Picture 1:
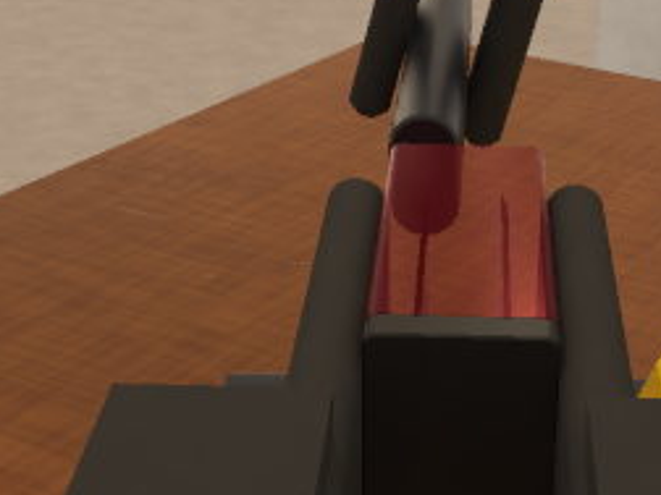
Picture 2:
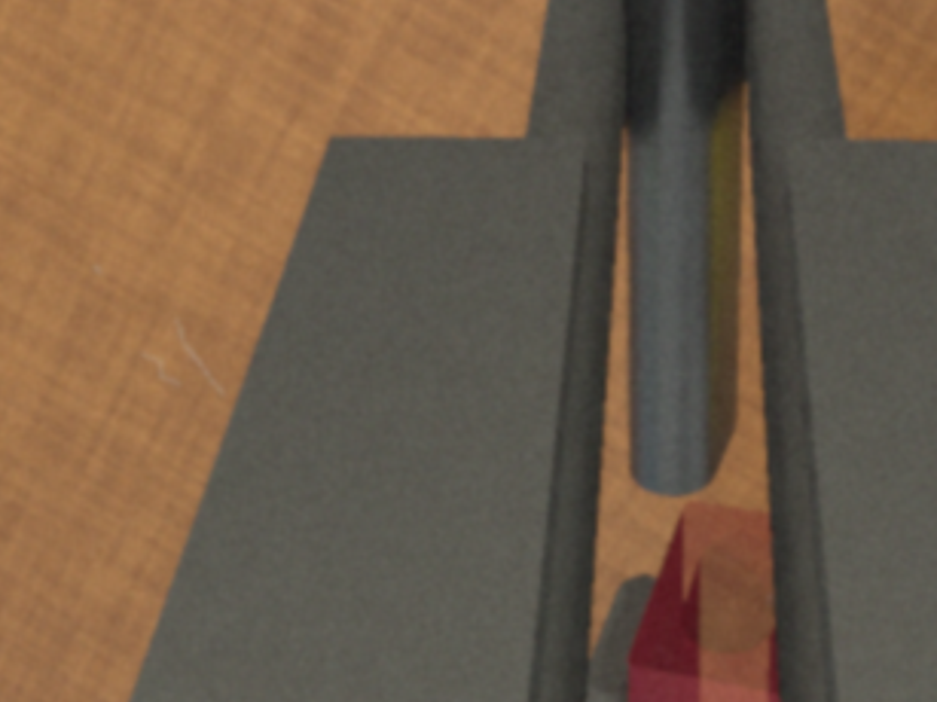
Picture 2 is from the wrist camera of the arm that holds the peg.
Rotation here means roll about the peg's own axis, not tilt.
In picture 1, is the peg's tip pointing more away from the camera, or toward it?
Toward
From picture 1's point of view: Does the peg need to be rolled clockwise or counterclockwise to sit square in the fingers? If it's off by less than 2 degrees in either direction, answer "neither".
Clockwise
